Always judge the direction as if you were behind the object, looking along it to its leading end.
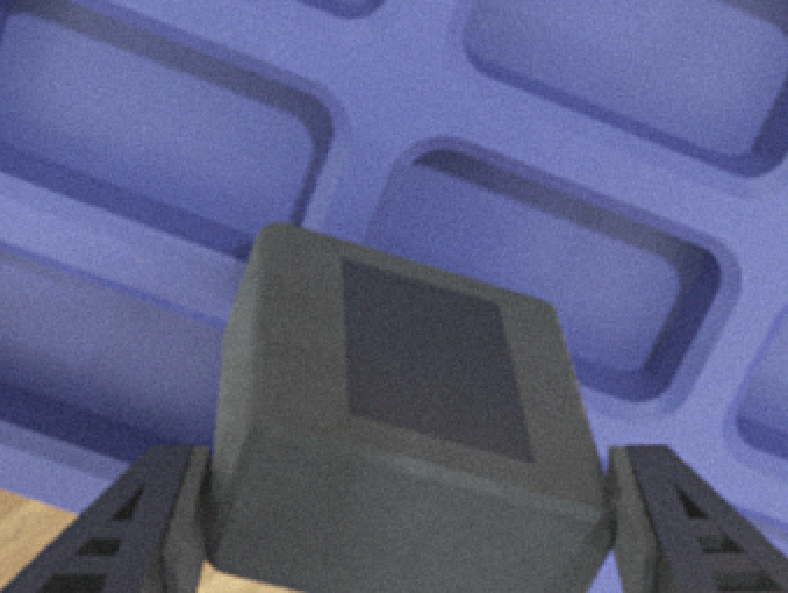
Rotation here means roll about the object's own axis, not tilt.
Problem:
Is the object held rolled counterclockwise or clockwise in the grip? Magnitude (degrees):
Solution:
clockwise, 20°
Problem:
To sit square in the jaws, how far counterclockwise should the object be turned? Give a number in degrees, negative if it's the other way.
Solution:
20
